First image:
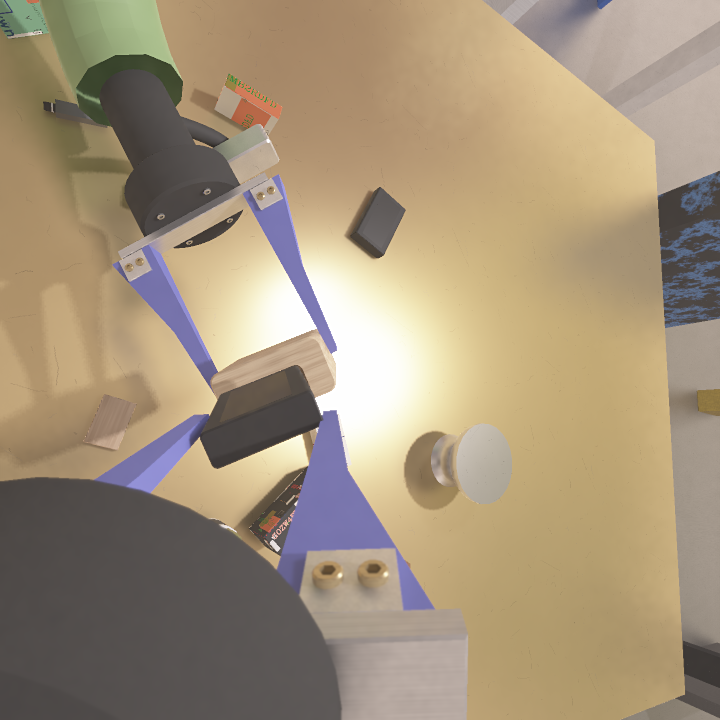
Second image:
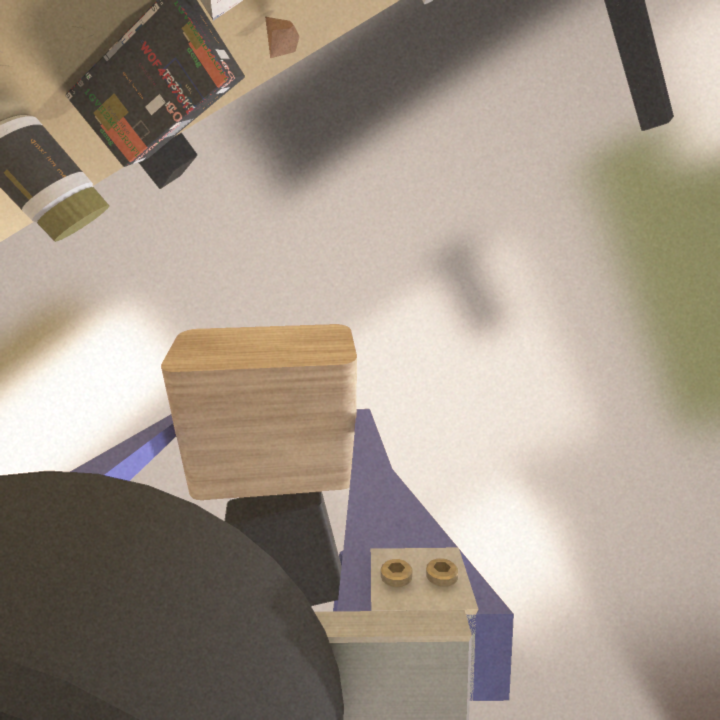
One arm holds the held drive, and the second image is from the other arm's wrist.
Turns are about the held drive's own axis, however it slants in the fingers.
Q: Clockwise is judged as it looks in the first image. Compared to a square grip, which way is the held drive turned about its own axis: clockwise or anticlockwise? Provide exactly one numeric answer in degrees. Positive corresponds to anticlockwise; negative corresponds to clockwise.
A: 18

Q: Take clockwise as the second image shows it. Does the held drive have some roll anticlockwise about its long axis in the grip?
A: no
